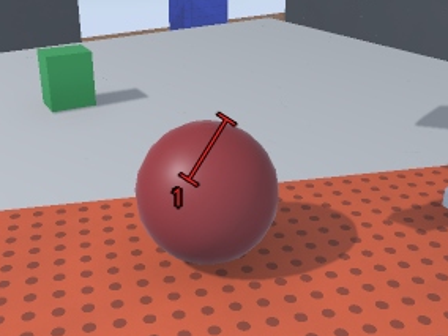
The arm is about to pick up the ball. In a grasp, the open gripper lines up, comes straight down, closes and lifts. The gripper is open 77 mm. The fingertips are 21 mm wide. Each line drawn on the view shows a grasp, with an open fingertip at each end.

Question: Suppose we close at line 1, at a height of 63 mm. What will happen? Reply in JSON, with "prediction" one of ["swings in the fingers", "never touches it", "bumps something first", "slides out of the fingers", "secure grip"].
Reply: {"prediction": "slides out of the fingers"}
